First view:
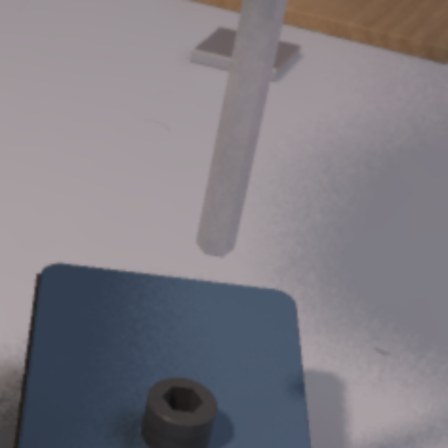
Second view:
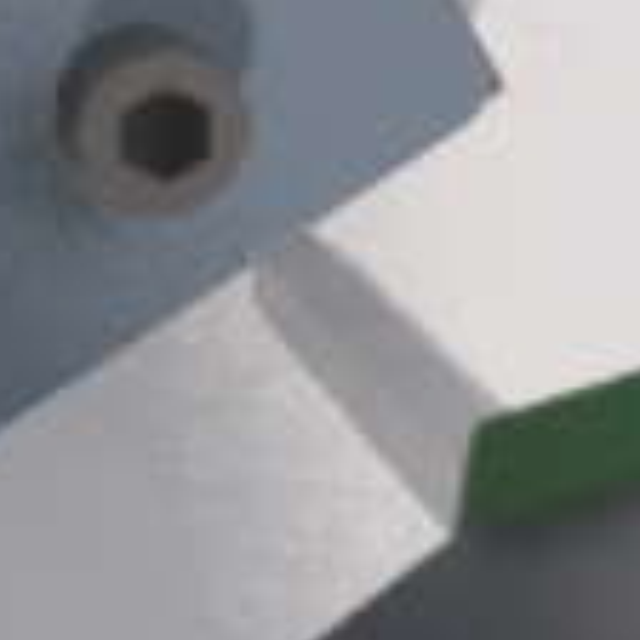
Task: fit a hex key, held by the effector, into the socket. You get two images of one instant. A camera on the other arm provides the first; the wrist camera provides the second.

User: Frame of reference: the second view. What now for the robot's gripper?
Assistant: Roll the hex key 6 degrees anticlockwise, as seen from its tail end. Then push it straight in.

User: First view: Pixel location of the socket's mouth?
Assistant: (182, 399)

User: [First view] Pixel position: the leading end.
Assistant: (214, 247)

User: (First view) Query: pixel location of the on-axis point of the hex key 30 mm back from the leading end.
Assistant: (253, 58)

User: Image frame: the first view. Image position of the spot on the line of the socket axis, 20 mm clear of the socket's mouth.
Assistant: (203, 297)

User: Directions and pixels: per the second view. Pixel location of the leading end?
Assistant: (296, 274)

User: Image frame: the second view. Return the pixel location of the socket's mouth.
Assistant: (166, 135)

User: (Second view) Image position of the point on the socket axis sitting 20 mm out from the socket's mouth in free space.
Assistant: (250, 226)

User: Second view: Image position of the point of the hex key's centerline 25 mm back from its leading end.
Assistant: (457, 445)

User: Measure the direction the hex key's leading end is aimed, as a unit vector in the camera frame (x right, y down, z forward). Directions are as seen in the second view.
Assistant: [-0.42, -0.24, 0.87]

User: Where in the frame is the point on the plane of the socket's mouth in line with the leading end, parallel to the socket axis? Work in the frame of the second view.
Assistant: (167, 134)

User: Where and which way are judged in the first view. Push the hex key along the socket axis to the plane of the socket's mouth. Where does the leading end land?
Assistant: (183, 399)
